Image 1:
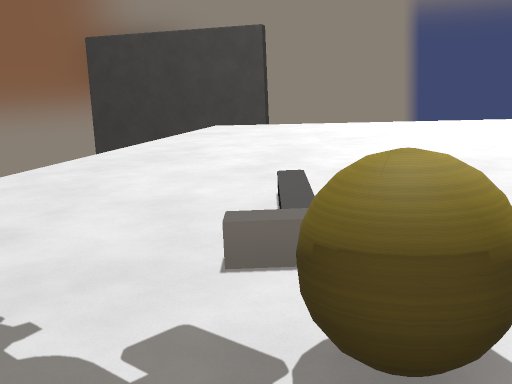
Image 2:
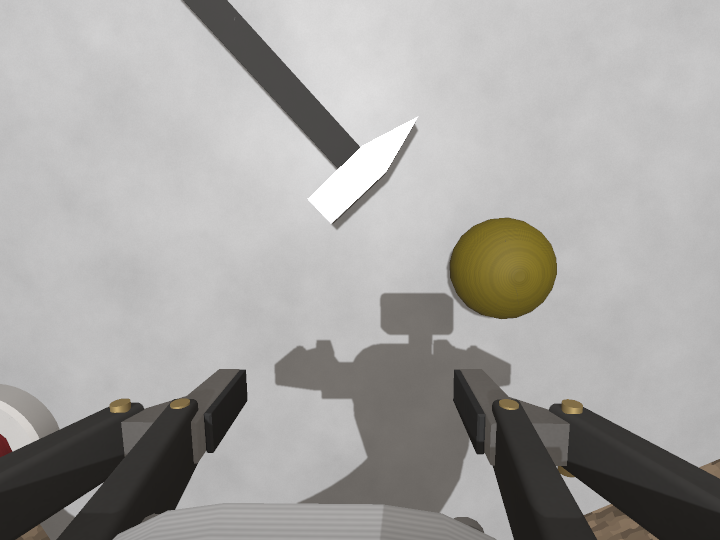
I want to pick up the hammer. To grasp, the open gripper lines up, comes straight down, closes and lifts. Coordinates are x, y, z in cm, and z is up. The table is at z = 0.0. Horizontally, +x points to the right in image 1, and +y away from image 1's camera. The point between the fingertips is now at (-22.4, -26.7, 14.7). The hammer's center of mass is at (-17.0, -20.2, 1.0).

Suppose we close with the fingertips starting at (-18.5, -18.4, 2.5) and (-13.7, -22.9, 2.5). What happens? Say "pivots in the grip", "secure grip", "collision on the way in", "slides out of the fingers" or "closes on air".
closes on air

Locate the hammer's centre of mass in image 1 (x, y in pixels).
(298, 231)
